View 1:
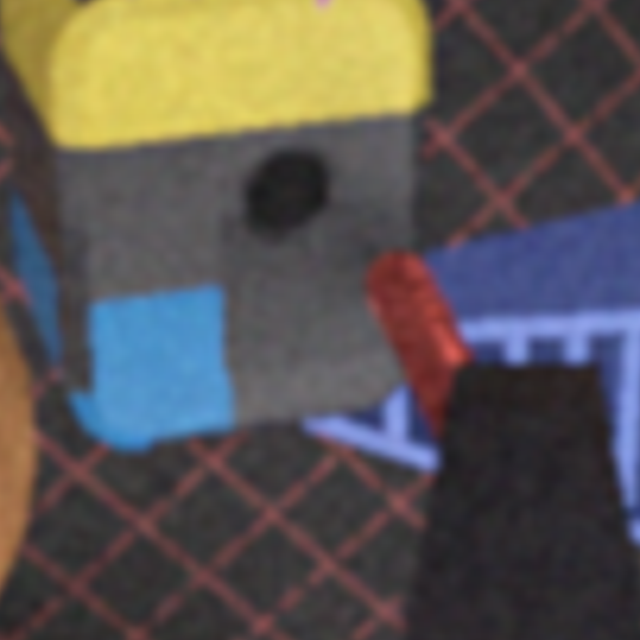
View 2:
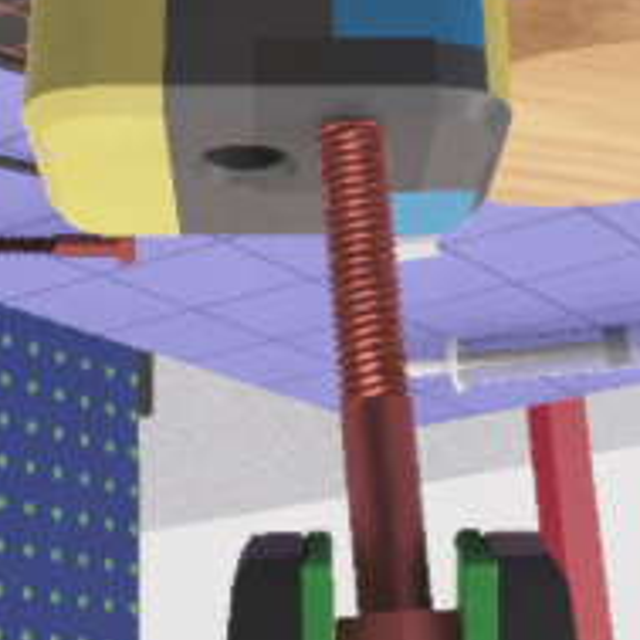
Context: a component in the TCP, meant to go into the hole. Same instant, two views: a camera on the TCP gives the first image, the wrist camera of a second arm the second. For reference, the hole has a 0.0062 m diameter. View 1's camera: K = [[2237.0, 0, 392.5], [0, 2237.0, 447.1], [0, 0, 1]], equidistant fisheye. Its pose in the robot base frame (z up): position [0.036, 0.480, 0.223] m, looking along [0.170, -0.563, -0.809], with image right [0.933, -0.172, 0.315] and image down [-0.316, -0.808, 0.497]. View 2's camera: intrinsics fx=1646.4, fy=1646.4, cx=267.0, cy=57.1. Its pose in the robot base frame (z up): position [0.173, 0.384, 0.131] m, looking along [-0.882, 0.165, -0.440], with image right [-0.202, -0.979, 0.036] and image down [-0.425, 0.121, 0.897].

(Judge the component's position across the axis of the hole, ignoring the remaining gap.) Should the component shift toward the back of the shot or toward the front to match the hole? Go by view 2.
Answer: Toward the back
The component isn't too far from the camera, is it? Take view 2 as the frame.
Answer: No, it isn't.
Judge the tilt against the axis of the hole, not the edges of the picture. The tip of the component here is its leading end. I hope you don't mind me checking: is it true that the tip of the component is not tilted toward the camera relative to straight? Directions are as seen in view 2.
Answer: No
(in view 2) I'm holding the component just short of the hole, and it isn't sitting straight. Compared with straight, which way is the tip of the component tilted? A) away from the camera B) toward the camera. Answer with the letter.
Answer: B
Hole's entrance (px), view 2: [244, 166]
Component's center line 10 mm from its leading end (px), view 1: [430, 348]
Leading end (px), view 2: [350, 129]
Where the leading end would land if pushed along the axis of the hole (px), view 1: [395, 277]
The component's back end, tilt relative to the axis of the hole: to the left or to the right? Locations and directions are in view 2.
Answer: Right
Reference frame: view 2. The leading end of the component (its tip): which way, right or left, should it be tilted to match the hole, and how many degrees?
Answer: Right, 4°
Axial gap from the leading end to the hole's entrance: 0.4 mm
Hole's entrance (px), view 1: [293, 195]
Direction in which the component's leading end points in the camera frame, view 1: [-0.23, -0.54, 0.81]
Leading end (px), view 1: [396, 279]
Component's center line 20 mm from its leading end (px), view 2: [377, 417]
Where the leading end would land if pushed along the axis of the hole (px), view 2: [350, 124]
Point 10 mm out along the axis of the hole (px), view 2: [243, 295]
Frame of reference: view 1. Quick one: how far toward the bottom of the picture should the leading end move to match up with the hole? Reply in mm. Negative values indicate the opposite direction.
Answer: -7.5
